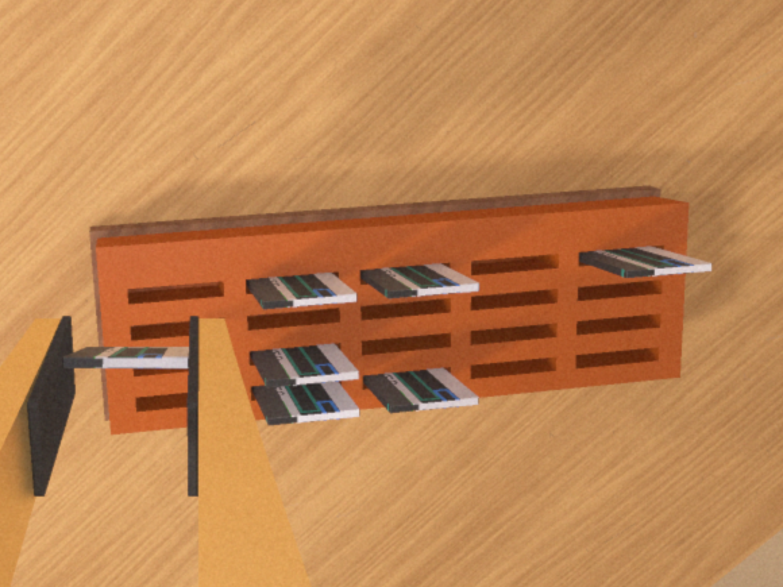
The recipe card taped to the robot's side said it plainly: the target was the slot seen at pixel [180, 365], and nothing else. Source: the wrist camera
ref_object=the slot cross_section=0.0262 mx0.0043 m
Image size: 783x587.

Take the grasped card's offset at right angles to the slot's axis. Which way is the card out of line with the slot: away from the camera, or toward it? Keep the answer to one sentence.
It is out of line toward the camera.

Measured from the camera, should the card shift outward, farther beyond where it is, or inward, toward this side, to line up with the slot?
Outward

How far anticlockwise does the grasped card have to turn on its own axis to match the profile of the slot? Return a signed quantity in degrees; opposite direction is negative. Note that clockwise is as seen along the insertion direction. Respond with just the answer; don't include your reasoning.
4

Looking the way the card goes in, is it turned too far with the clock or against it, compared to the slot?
With it

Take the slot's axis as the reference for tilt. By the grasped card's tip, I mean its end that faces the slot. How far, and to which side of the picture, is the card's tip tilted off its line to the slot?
4° to the right

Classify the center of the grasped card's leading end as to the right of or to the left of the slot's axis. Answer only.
Left

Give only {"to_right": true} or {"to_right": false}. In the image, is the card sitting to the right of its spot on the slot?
{"to_right": false}

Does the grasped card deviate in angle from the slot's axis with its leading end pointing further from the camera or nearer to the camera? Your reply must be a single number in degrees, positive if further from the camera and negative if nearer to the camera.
16

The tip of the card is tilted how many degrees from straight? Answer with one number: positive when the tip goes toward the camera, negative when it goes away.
-16°
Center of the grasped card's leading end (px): (139, 351)
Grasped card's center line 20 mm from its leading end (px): (131, 357)
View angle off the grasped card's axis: 6°
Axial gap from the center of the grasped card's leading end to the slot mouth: 29.3 mm
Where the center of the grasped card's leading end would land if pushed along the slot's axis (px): (136, 315)
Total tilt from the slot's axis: 16°
